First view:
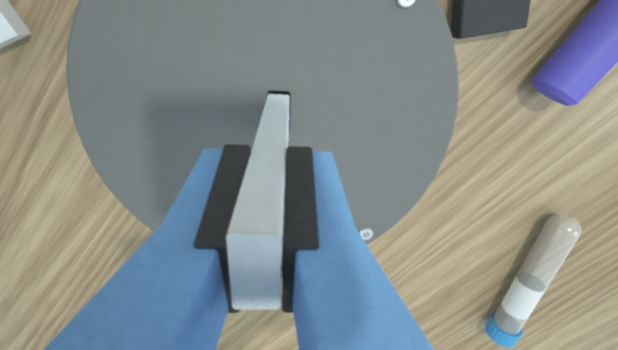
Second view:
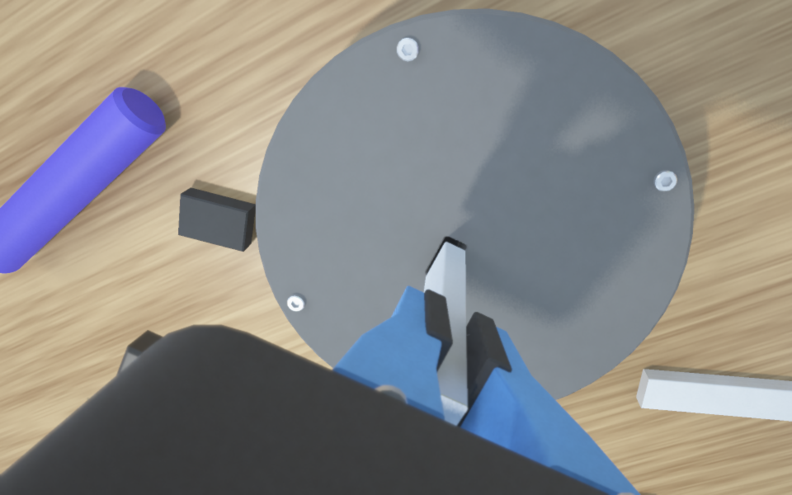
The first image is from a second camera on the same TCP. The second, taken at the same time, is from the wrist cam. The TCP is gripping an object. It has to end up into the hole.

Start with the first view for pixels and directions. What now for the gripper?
It's lined up and straight, so slide it straight in.

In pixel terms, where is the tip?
(278, 115)

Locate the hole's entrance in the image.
(278, 112)

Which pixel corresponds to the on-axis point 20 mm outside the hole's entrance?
(275, 132)

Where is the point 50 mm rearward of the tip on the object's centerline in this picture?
(267, 187)

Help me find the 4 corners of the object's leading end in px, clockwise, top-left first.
(267, 93), (289, 94), (288, 135), (268, 135)

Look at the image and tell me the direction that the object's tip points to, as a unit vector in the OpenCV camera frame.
[-0.04, -0.47, 0.88]

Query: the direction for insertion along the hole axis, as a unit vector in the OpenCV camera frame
[-0.04, -0.47, 0.88]

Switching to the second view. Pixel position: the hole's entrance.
(446, 260)

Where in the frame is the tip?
(445, 264)

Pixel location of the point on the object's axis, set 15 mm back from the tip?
(443, 286)

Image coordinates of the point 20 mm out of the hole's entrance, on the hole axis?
(444, 287)

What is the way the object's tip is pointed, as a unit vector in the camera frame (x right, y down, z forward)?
[0.10, -0.40, 0.91]

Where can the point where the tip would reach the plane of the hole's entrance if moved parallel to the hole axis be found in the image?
(445, 260)

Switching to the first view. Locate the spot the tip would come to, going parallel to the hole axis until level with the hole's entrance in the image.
(278, 112)
